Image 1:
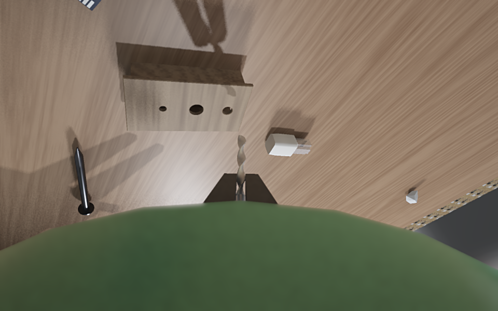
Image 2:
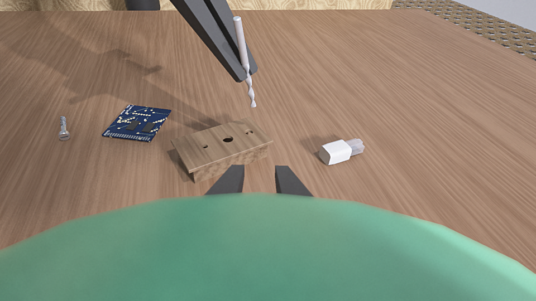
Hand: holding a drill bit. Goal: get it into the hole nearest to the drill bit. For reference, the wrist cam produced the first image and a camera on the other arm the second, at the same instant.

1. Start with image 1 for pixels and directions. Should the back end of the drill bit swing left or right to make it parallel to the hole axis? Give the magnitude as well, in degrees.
Right, 13°
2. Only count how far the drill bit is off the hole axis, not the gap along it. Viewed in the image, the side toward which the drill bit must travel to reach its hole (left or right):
Left
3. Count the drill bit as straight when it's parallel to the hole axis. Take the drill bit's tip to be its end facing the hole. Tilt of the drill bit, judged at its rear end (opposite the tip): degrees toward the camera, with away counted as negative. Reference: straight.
3°
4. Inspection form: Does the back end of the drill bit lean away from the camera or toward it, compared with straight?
The back end leans 3° toward the camera.
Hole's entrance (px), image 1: (227, 110)
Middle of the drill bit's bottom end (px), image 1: (241, 137)
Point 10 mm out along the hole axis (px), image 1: (230, 122)
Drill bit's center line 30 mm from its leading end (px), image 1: (241, 182)
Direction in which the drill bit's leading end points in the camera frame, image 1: [0.00, -0.79, 0.61]
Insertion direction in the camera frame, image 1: [-0.23, -0.78, 0.59]
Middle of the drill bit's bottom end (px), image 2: (253, 106)
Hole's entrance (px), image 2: (248, 132)
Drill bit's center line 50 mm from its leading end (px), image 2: (241, 46)
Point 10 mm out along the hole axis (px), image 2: (249, 121)
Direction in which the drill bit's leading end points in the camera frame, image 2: [0.10, 0.64, 0.76]
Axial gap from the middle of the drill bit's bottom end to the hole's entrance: 22.3 mm
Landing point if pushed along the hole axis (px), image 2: (252, 130)
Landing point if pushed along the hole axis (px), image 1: (233, 109)
